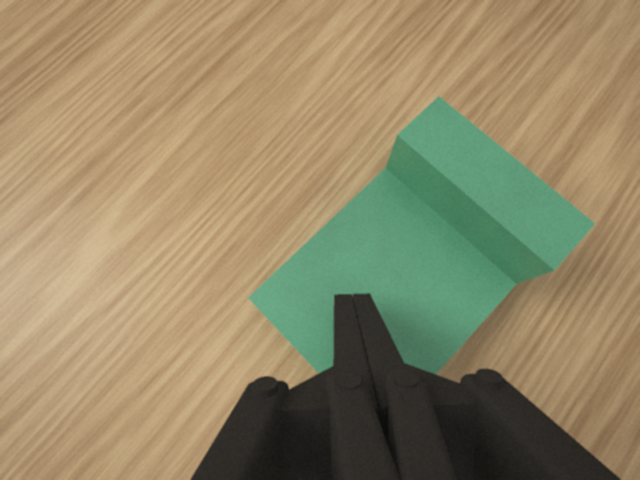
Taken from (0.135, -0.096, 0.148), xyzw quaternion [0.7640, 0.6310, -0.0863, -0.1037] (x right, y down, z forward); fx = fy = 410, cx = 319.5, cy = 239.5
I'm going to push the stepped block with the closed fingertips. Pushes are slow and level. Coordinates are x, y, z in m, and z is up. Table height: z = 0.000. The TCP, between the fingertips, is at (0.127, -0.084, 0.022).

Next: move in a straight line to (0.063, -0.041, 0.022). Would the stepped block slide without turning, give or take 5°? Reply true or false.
false

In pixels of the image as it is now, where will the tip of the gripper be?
(435, 112)
